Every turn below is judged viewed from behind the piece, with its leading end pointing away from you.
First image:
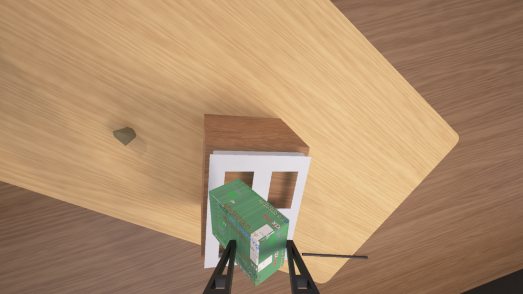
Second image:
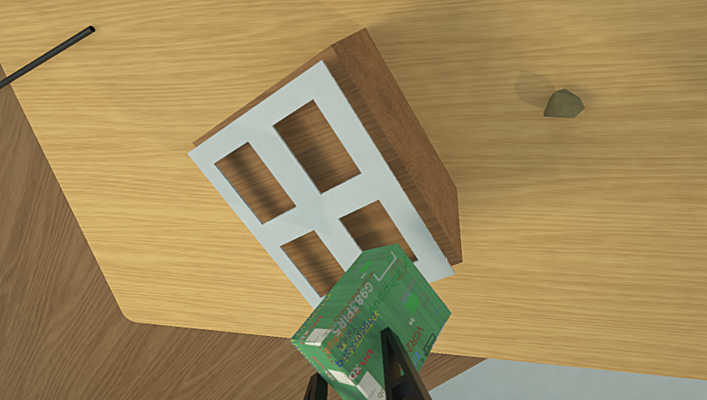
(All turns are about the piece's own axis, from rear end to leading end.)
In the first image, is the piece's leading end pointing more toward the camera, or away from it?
Away
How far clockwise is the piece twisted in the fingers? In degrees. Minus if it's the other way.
3
